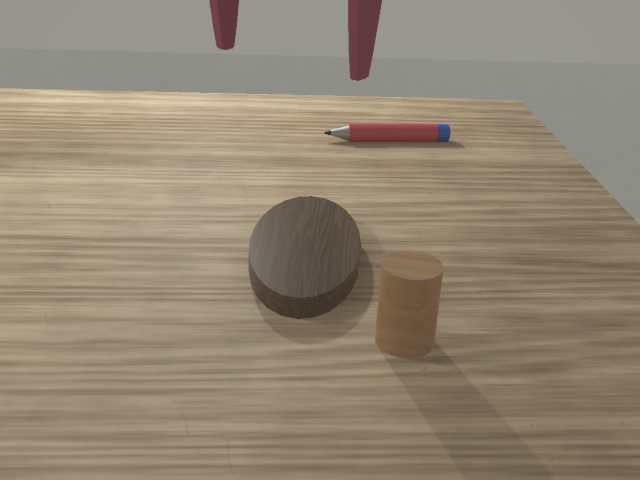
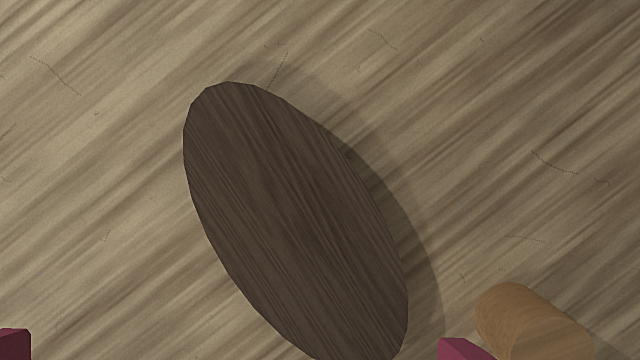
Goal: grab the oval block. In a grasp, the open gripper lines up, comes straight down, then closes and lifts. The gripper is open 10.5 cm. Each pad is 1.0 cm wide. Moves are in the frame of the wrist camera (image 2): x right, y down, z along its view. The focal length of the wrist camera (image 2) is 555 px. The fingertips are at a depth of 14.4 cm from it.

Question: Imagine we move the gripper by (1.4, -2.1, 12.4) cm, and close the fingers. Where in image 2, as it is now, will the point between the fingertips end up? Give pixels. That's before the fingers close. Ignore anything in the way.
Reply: (304, 230)

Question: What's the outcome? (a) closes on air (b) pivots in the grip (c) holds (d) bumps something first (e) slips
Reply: a
